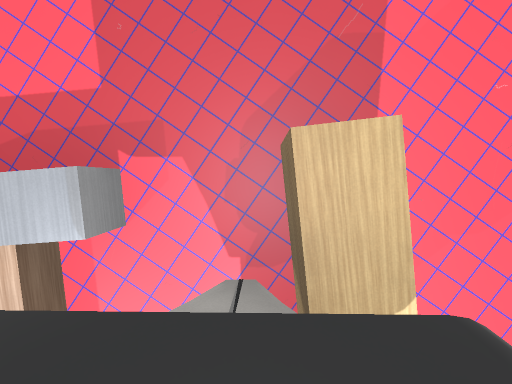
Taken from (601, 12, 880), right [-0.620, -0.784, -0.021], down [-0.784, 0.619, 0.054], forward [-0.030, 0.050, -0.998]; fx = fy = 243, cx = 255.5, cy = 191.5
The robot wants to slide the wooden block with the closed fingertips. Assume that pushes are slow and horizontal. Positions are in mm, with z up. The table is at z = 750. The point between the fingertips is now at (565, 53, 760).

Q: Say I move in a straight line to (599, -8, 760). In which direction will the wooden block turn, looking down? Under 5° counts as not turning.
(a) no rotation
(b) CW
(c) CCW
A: b

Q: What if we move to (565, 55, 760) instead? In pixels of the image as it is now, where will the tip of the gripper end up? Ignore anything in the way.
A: (237, 286)
